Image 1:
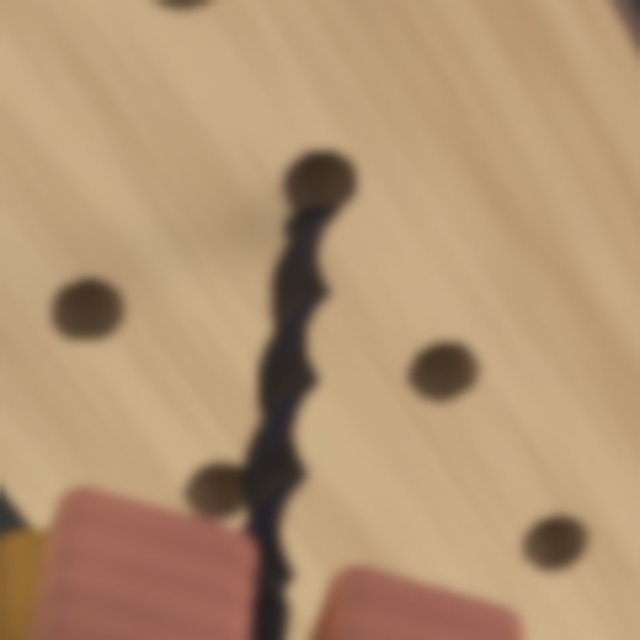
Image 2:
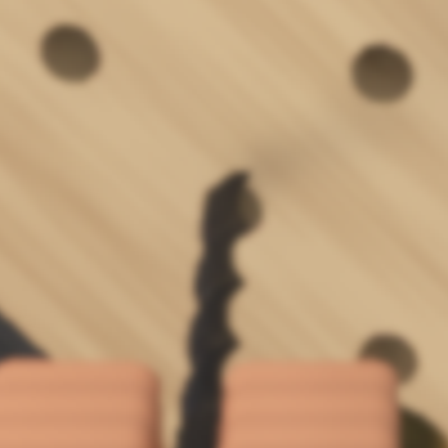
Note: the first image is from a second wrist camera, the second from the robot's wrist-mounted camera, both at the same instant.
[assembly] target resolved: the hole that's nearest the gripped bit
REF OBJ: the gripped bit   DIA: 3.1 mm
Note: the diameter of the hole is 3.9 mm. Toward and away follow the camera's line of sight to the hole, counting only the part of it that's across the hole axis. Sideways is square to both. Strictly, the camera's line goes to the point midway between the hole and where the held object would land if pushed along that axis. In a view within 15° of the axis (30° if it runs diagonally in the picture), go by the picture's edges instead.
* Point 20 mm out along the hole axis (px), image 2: [145, 363]
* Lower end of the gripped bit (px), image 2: [229, 185]

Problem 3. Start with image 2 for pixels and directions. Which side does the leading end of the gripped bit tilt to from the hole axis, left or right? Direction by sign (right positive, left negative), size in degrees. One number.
-9

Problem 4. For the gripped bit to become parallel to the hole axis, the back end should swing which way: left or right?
Left
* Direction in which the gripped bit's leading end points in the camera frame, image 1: [0.04, -0.65, 0.76]
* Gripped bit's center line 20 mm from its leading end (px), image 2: [215, 328]

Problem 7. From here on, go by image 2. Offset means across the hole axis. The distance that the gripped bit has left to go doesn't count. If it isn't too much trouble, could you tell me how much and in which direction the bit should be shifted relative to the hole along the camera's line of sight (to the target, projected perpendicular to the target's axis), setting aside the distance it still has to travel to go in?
2 mm away from the camera

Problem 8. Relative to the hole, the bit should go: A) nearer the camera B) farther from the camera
B
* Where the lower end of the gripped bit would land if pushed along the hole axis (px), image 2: [231, 183]
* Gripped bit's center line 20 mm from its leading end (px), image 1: [279, 441]
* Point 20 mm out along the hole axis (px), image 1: [381, 410]
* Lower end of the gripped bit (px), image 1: [310, 219]

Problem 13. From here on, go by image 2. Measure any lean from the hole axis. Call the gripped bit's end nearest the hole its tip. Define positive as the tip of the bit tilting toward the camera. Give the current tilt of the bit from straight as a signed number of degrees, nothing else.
-8
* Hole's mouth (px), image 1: [320, 183]
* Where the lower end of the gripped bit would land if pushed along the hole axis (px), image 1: [309, 215]
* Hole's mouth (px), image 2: [232, 210]

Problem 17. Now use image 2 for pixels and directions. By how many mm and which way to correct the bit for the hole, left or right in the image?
1 mm right

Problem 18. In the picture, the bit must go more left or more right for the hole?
More right
